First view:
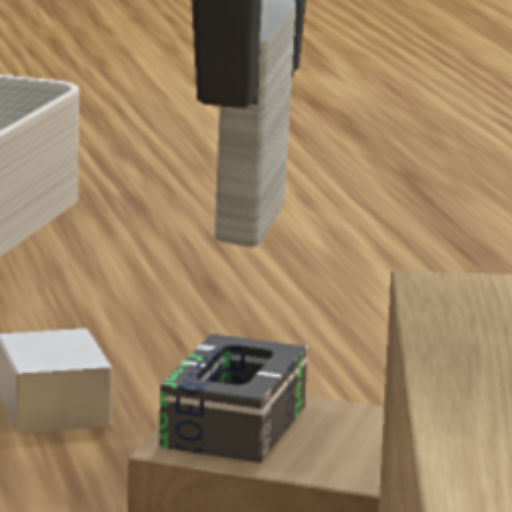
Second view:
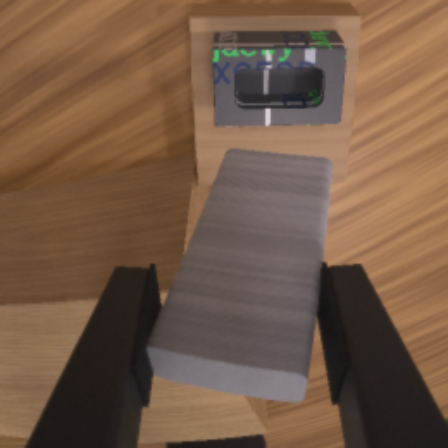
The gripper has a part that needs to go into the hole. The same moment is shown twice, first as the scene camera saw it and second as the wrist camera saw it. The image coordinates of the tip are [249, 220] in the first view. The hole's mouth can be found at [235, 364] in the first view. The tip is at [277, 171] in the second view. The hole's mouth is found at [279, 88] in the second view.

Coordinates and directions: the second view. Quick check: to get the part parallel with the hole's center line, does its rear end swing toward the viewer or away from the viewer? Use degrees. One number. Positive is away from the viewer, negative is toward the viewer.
-2.3

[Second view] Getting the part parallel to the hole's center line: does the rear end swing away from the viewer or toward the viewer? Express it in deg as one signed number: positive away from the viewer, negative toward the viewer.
-2.3

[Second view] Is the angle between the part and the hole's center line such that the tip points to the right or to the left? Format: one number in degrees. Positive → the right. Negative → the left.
+13.3

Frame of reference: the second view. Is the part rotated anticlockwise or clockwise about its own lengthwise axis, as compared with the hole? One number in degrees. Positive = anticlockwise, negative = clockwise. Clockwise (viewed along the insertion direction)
0.0

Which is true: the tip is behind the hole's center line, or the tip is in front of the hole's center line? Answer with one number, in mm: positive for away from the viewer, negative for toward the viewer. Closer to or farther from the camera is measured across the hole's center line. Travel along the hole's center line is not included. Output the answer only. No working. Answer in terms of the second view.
+2.9

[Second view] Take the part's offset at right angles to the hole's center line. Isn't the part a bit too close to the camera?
No
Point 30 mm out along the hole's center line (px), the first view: [238, 251]
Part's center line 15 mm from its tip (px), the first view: [252, 166]
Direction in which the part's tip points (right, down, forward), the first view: [0.00, 0.87, 0.49]
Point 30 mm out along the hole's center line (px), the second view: [289, 137]
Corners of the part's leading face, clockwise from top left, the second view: [224, 146], [333, 157], [329, 194], [226, 183]
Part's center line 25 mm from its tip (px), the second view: [259, 248]
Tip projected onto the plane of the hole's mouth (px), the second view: [267, 99]
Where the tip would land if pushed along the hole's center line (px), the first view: [245, 371]
